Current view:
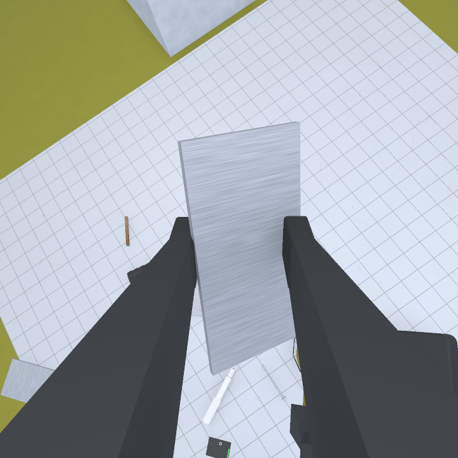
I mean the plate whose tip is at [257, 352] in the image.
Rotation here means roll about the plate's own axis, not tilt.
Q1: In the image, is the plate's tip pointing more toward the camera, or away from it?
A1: away

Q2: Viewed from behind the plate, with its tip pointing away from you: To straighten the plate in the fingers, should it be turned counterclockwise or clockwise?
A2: clockwise

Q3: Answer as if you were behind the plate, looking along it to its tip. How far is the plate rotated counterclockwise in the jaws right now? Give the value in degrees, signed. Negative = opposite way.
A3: 30

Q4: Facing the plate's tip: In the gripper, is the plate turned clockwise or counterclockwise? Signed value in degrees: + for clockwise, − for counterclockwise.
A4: 30
